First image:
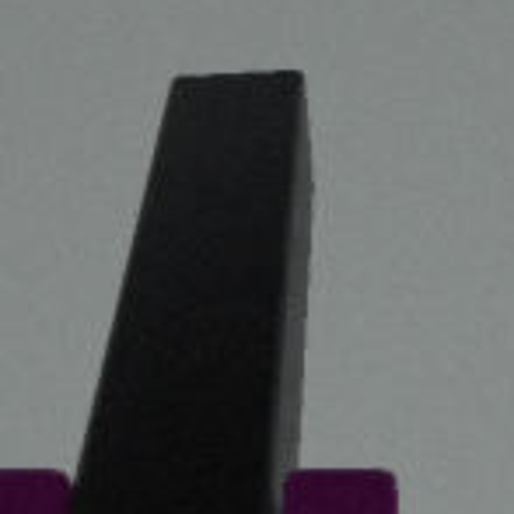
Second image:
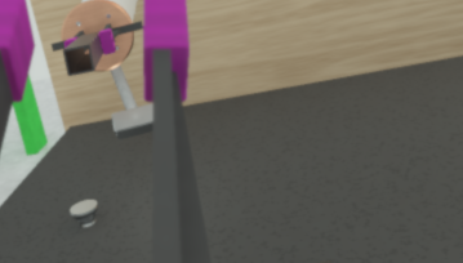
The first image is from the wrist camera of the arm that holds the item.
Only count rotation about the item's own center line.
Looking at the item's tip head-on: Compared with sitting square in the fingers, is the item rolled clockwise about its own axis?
Yes
